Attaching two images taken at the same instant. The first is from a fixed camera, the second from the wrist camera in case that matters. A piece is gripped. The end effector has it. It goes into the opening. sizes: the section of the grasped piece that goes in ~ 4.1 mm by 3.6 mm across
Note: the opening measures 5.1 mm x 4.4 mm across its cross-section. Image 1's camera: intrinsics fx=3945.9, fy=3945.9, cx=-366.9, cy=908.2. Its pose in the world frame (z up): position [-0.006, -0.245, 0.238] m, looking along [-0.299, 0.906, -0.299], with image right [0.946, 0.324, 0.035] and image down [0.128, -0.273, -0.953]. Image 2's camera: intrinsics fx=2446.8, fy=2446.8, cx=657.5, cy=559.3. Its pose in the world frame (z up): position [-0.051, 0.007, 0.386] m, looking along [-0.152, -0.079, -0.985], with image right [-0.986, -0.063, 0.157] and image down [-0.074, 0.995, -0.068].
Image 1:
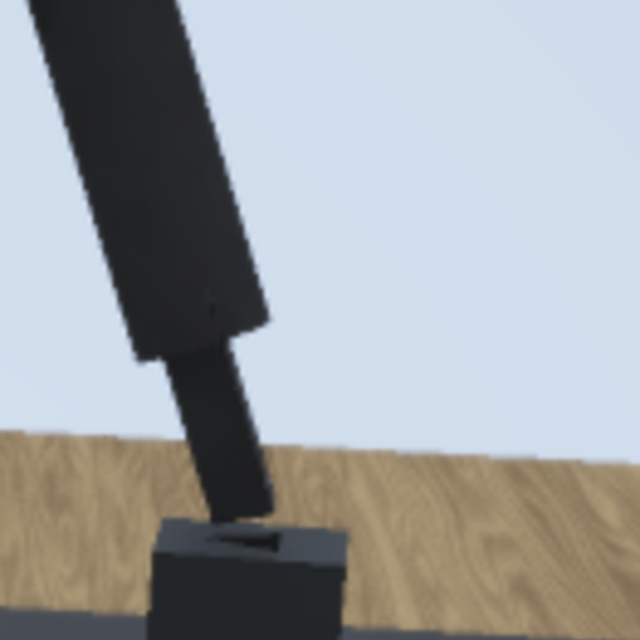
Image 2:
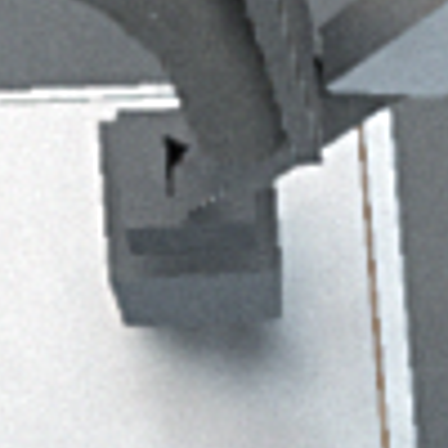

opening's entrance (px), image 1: x=252, y=540
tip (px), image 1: x=255, y=513
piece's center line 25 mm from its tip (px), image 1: x=122, y=68
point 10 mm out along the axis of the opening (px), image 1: x=267, y=355
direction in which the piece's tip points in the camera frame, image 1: [0.32, 0.92, 0.23]
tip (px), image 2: x=187, y=196
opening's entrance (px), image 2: x=185, y=165
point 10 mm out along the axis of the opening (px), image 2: x=180, y=134
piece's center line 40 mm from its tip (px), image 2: x=395, y=51
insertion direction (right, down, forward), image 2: [-0.16, 0.07, 0.99]
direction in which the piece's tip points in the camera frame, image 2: [-0.50, 0.10, 0.86]
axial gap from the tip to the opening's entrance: 1.0 mm
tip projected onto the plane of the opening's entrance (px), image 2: x=187, y=199
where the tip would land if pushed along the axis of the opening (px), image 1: x=253, y=530
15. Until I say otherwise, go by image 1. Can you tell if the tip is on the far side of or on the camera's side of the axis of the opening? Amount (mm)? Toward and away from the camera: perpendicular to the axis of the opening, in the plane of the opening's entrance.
far side, 2.7 mm
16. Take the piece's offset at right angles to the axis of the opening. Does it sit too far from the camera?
Yes.
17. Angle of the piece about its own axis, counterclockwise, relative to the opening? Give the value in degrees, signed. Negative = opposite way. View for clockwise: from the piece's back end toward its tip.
0
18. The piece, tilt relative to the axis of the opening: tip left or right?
right
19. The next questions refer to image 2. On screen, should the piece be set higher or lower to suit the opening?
higher
